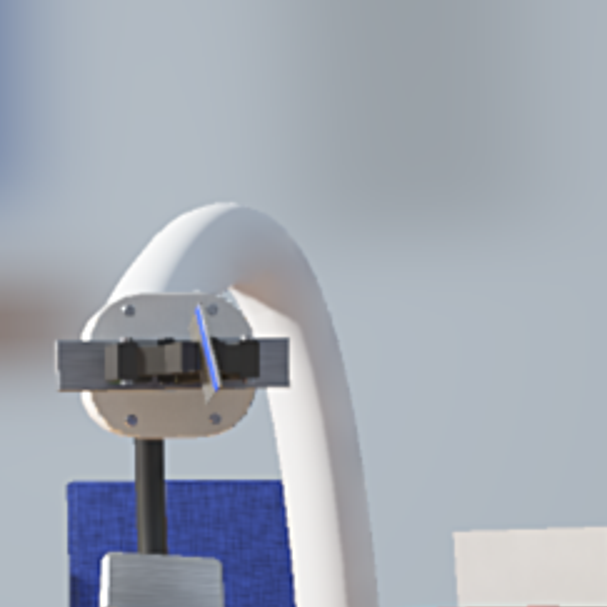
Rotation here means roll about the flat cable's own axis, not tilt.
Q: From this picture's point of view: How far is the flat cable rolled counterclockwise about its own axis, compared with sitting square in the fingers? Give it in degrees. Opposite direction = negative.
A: +10

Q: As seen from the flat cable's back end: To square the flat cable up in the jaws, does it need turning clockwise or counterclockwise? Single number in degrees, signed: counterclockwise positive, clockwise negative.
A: +10
